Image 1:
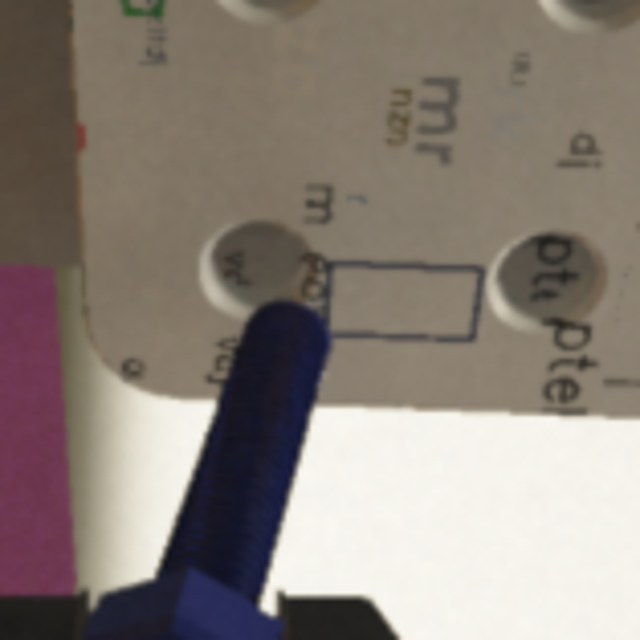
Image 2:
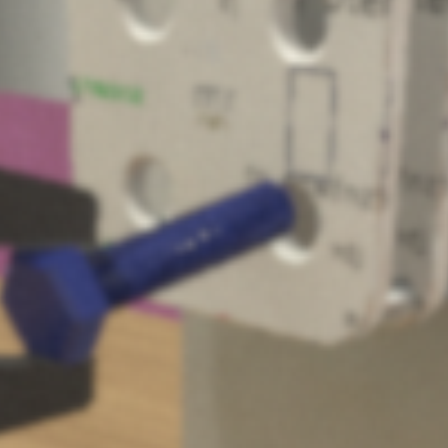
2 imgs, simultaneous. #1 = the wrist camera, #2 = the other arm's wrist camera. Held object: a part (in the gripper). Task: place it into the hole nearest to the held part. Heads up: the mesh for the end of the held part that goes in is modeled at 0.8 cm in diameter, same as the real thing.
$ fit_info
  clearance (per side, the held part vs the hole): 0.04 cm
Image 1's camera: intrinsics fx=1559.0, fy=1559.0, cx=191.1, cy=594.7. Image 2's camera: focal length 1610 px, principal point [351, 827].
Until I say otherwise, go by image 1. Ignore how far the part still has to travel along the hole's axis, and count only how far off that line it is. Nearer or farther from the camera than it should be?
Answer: farther

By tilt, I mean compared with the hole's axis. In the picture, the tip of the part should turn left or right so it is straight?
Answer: left

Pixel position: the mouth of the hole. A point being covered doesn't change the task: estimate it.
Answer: [257, 271]

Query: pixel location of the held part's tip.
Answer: [287, 337]

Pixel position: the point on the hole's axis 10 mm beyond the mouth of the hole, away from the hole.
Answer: [253, 332]

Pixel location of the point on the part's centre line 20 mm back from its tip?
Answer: [244, 474]

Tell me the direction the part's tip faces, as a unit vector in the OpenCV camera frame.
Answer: [0.21, -0.65, 0.73]

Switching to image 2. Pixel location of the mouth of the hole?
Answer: [292, 222]

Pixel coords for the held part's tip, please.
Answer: [275, 208]

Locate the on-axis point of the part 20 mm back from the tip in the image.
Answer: [176, 250]

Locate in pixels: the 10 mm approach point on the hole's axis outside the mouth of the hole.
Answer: [246, 231]

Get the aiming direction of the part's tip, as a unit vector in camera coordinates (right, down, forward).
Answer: [0.60, -0.50, 0.62]

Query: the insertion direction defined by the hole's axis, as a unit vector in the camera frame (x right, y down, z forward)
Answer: [0.60, -0.39, 0.70]

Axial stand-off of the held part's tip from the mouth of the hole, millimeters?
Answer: 6.9 mm

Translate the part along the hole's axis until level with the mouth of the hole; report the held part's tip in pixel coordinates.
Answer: [306, 203]

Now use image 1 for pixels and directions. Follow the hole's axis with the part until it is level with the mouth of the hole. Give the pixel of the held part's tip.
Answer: [289, 295]

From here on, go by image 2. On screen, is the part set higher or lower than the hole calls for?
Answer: higher

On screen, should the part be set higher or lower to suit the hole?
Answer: lower

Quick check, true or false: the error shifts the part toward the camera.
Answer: True
